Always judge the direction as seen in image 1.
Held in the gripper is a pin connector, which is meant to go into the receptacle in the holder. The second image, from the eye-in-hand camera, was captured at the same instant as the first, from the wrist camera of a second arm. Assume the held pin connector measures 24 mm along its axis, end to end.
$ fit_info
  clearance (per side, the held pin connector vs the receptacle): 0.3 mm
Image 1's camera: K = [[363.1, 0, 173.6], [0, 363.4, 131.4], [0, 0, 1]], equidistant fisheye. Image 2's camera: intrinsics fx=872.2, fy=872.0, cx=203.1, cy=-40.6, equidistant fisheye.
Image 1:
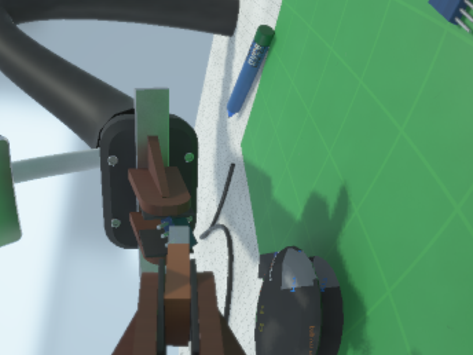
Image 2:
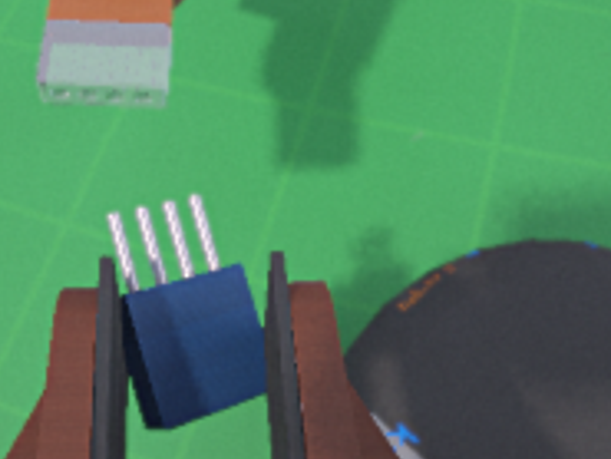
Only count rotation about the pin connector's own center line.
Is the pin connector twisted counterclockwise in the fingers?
Yes
